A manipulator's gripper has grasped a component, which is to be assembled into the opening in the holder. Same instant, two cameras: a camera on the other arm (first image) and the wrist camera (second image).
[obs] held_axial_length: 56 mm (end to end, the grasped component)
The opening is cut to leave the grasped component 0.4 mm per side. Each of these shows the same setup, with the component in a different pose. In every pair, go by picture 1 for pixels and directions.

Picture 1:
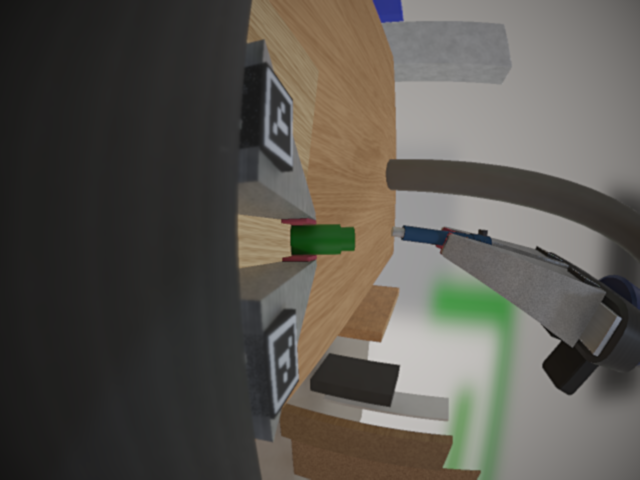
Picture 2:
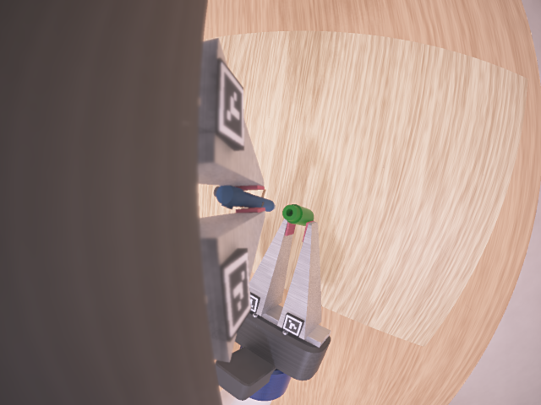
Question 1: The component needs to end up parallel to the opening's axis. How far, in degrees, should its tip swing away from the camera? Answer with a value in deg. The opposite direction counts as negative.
-1
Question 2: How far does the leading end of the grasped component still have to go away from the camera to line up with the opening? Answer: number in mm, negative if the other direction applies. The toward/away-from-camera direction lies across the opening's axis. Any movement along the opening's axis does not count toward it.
-0.5
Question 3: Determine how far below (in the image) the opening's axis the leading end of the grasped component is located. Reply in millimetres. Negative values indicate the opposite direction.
-3.4
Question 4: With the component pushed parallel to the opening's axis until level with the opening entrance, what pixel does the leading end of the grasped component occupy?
(353, 232)

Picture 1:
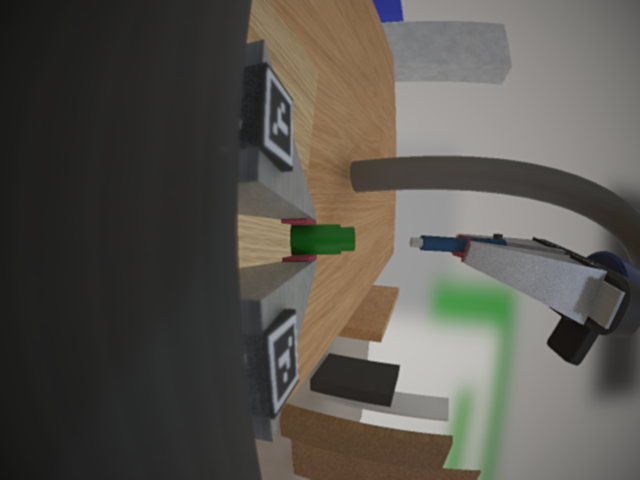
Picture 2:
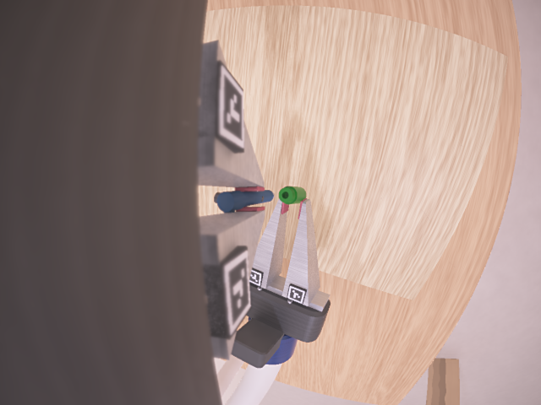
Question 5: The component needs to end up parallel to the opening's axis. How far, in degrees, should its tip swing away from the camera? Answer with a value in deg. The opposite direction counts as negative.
-2
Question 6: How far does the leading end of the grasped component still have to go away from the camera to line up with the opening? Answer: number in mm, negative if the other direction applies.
-0.6
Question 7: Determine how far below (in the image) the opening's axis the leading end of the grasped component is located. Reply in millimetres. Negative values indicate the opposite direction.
+2.2
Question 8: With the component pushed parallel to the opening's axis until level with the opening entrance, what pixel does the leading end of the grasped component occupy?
(353, 243)

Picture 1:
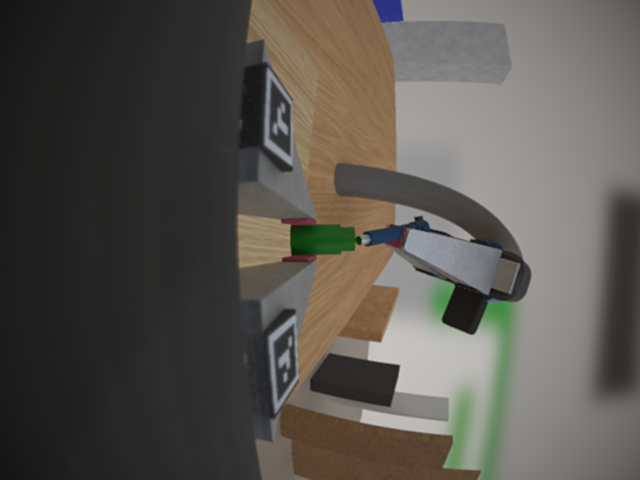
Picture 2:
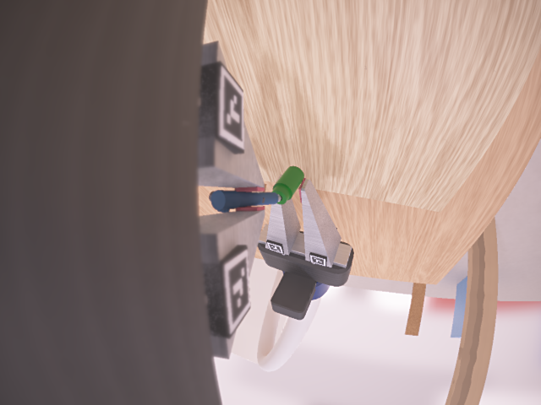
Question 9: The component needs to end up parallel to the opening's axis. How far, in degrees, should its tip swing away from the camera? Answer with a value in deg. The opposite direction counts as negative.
+34
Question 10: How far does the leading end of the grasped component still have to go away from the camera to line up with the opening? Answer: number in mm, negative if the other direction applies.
-1.7
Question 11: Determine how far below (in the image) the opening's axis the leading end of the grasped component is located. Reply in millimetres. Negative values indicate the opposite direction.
+0.9
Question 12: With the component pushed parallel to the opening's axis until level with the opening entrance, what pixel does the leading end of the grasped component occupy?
(353, 240)

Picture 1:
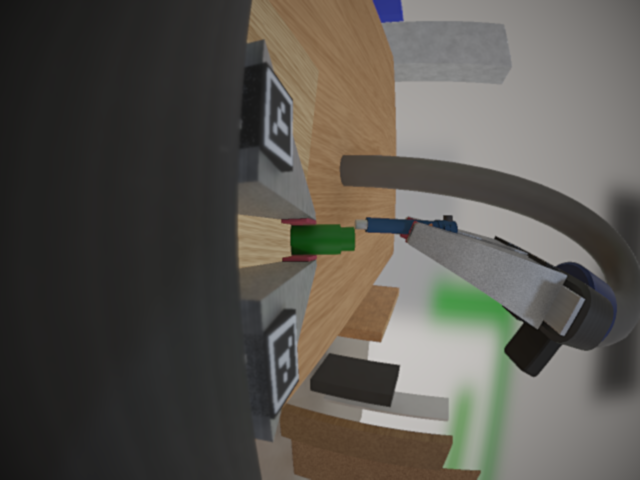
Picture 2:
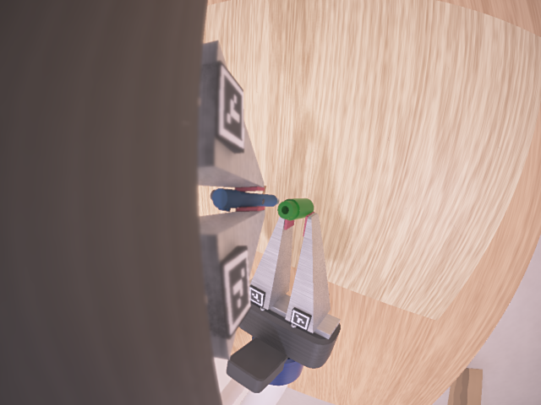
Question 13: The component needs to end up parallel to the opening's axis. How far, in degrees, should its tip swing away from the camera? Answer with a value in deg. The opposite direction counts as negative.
+4
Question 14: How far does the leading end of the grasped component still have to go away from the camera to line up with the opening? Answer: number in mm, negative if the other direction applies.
-4.5
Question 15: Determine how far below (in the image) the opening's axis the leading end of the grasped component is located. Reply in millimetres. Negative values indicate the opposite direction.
-7.2
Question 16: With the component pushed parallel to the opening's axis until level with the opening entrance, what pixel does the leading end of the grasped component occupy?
(352, 224)
